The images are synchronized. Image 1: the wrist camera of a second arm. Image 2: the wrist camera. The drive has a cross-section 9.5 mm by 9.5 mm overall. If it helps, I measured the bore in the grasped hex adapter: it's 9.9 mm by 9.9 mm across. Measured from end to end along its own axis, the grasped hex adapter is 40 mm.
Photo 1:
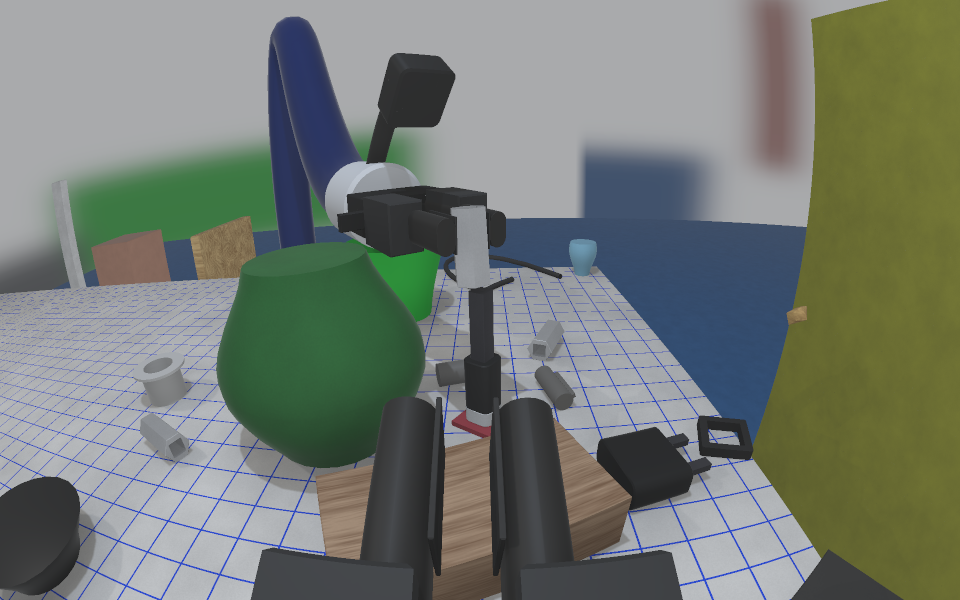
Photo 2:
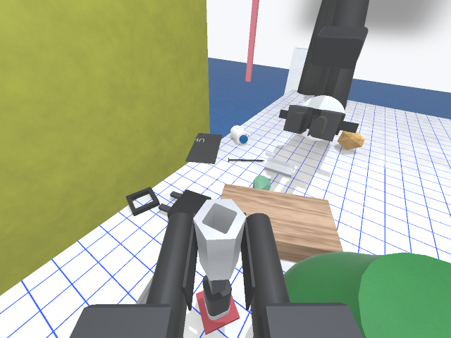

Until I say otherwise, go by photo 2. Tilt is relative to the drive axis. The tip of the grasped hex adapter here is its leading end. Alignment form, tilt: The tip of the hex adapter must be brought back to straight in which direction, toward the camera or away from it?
The tip must be brought back 4° toward the camera.

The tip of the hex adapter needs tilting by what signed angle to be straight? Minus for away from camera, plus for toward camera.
+4°

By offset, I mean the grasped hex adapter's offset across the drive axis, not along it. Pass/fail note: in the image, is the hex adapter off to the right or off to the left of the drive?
Off to the right

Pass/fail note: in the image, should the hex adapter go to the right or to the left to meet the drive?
To the left

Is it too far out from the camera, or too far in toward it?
Too far in toward the camera, 4.9 mm.

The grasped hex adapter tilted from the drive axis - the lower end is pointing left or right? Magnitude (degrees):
0°
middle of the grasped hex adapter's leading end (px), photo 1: [473, 283]
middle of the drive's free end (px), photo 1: [480, 290]
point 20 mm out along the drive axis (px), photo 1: [479, 252]
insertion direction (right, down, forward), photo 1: [0.03, 0.94, 0.35]
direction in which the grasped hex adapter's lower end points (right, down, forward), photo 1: [0.07, 0.95, 0.29]
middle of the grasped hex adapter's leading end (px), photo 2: [219, 261]
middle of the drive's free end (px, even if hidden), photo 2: [216, 254]
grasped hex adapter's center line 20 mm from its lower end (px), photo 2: [219, 243]
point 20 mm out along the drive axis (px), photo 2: [216, 233]
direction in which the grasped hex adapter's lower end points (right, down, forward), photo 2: [-0.03, 0.74, 0.68]
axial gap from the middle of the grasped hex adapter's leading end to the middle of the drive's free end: 2.5 mm
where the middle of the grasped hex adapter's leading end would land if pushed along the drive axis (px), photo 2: [219, 264]
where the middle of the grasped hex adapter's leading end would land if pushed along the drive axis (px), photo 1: [473, 288]
